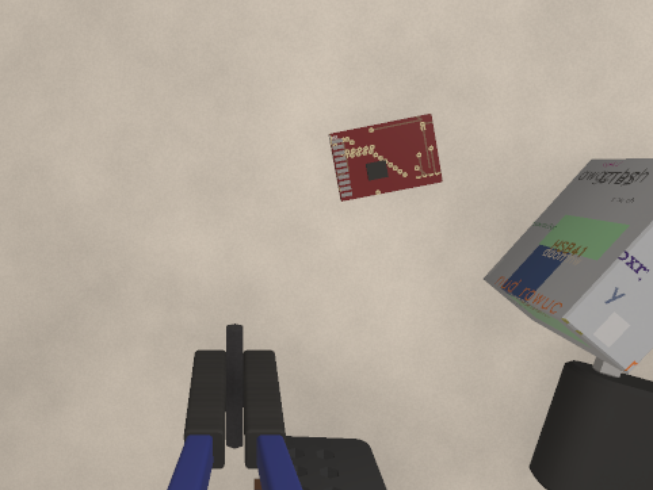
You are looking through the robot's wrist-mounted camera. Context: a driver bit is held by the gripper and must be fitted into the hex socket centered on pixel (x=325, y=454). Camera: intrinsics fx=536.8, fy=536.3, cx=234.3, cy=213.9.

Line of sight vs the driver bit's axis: 58°

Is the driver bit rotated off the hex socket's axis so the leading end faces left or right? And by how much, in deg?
Right, 1°
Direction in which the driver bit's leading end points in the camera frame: [0.00, 0.99, 0.15]
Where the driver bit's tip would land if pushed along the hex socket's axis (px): (234, 456)
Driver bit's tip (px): (234, 444)

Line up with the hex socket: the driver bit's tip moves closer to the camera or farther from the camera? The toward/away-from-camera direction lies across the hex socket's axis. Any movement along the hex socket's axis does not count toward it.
Farther

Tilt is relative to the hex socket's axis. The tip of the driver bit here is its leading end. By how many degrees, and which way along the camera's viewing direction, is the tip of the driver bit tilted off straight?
4° away from the camera

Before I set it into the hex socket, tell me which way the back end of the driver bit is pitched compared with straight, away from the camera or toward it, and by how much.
Toward the camera by 4°
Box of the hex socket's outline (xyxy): [316, 449, 334, 459]
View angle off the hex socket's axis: 61°

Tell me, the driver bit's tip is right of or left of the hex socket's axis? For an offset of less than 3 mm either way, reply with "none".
Left

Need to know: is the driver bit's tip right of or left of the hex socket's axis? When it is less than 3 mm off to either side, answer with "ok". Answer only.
Left
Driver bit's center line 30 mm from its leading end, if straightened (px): (236, 353)
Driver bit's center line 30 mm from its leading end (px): (234, 356)

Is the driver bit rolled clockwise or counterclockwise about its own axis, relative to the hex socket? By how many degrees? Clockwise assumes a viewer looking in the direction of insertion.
Can't tell exactly from this view: somewhere between 24° clockwise and 8° counterclockwise. I'd look again from closer, or from another side.
